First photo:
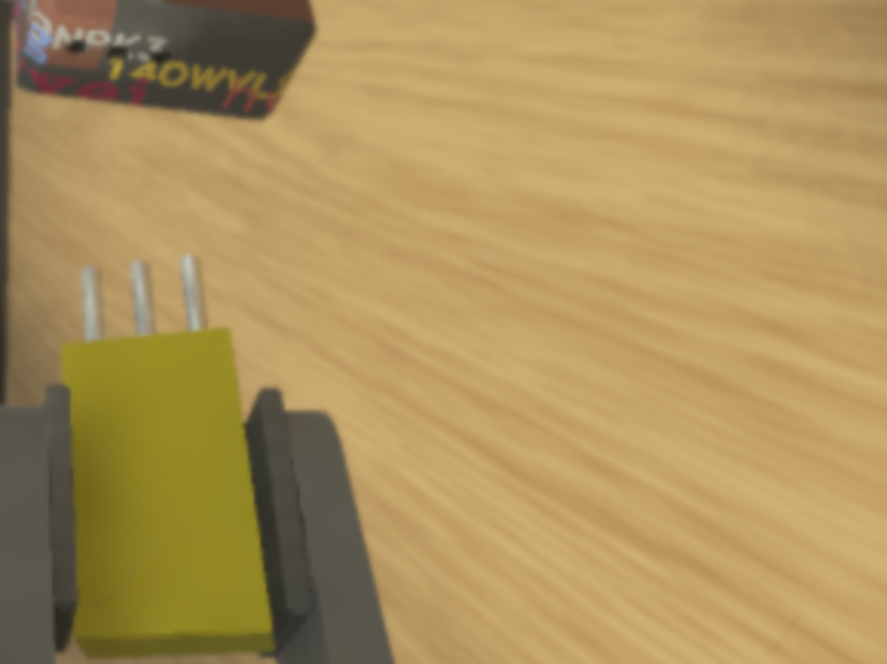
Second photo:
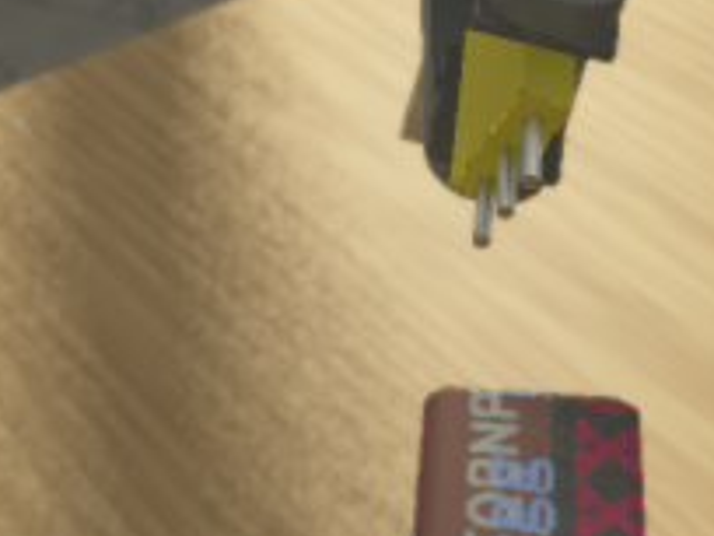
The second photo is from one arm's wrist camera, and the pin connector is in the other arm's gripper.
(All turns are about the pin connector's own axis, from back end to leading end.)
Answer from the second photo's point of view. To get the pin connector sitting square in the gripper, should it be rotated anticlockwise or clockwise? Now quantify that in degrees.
13° anticlockwise

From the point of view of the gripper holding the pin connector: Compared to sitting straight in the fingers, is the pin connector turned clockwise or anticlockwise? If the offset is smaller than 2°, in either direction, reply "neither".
Anticlockwise
